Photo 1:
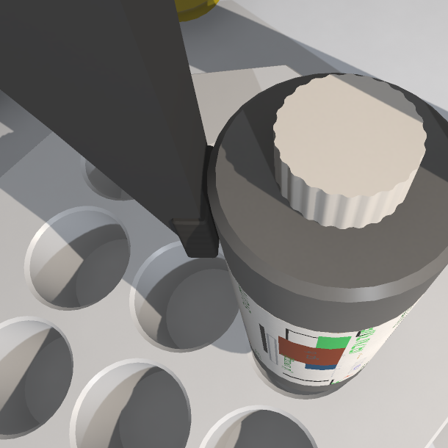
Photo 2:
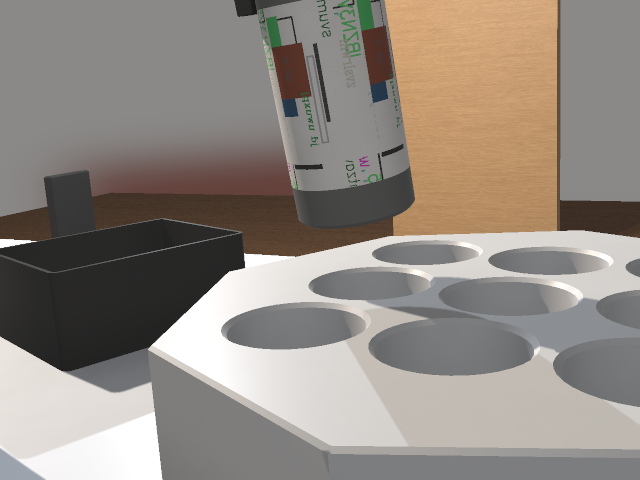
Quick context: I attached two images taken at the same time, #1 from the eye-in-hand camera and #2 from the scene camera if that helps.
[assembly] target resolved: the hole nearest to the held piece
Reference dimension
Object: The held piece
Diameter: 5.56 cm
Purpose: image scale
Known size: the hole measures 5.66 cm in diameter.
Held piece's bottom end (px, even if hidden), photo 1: (312, 325)
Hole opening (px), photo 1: (305, 335)
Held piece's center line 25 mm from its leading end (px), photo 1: (315, 308)
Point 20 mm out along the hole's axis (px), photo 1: (302, 329)
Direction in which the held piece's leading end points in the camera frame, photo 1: [-0.02, 0.44, 0.90]
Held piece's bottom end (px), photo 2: (357, 211)
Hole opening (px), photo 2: (371, 282)
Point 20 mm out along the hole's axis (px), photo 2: (369, 241)
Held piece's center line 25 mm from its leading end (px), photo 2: (347, 160)
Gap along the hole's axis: 34 mm
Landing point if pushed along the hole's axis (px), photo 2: (360, 281)
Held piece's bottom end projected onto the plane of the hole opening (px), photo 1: (315, 336)
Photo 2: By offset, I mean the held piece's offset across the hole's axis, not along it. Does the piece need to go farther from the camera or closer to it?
Closer to the camera, by 1 mm.
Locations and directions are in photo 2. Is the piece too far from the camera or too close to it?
Too far from the camera, by 1 mm.
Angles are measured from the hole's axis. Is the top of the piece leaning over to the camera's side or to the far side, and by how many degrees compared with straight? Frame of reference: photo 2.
To the camera's side, 4.9 degrees.
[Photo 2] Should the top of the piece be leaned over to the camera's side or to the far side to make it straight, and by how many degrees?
To the far side, 4.9 degrees.
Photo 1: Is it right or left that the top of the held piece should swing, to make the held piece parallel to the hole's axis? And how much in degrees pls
6.0° left
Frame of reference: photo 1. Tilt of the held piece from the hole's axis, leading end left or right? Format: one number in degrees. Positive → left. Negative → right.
6.0
